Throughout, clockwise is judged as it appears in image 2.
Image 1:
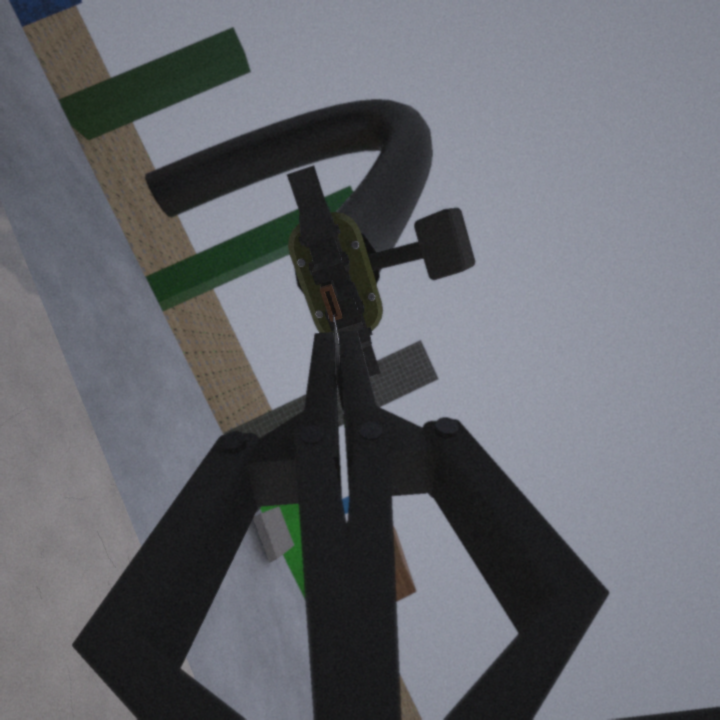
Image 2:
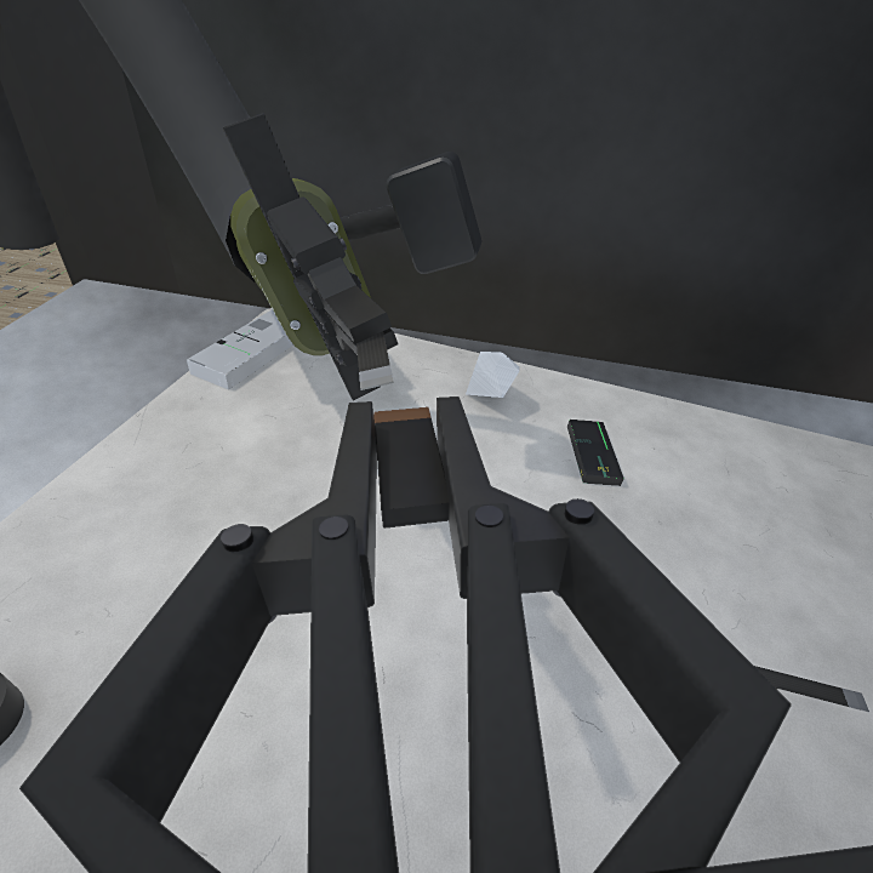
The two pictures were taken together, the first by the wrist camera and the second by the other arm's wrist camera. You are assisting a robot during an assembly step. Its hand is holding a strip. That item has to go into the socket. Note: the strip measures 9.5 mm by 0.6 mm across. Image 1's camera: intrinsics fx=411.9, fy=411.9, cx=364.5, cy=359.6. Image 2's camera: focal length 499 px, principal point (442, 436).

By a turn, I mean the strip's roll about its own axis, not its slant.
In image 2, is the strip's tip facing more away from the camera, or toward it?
toward
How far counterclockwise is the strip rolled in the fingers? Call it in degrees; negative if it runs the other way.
-7.2
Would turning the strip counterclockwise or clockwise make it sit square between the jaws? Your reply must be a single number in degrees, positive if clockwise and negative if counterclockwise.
-7.2
